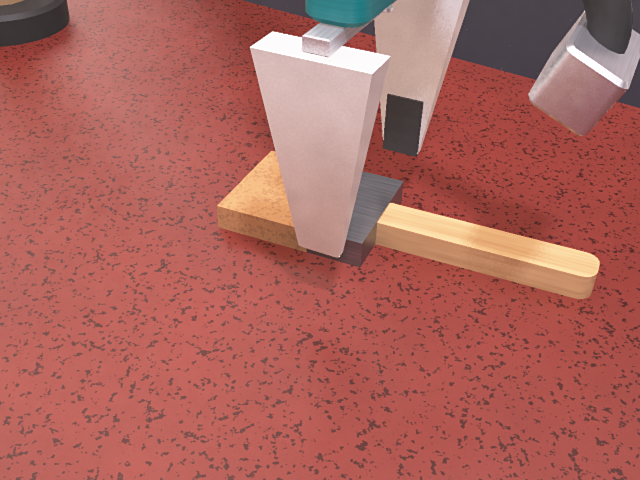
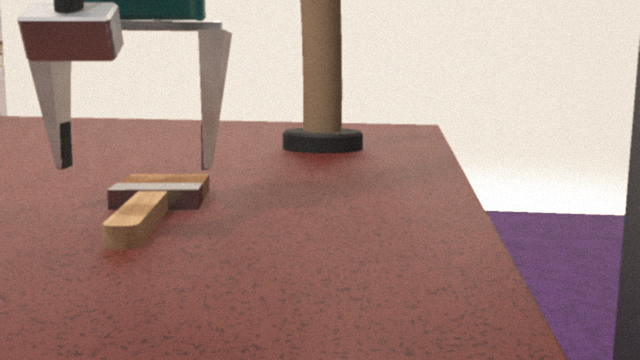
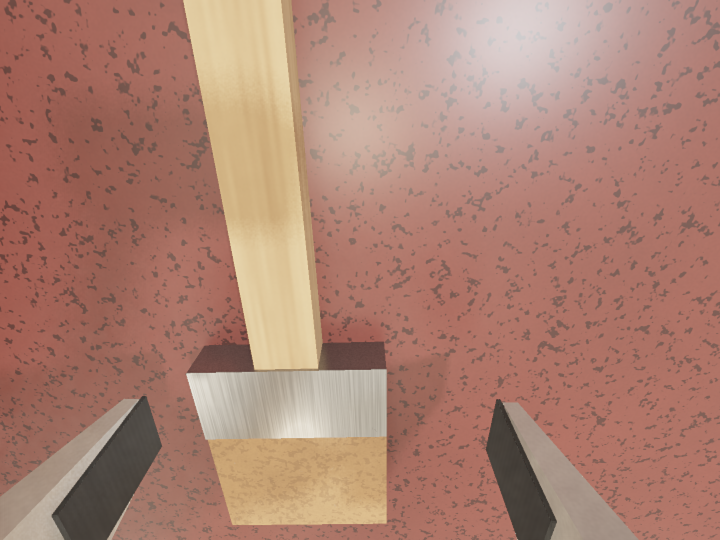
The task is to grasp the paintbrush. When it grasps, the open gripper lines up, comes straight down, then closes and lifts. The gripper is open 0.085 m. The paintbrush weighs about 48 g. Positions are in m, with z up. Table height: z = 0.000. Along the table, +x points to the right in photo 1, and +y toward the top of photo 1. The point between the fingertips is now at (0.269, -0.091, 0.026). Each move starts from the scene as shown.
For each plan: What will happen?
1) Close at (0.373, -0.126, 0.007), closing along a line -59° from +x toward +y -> A finger catches its edge, and pushes it aside.
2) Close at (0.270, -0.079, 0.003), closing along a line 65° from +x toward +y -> It's held firmly, and lifts cleanly.
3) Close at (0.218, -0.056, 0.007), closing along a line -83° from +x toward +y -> It slips out as the fingers close.
